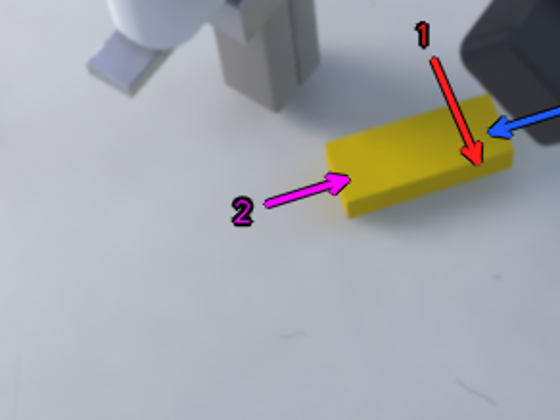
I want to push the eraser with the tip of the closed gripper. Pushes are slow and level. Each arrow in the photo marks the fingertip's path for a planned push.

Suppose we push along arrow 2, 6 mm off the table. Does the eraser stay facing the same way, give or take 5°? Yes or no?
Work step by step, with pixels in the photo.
The push goes from (267, 203) to (345, 179).
In the photo, it goes mostly right.
The center of mass is at (419, 155).
The push's line passes through the center of mass.
Pushing right, through the center of mass, slides it with almost no turn.
Answer: Yes
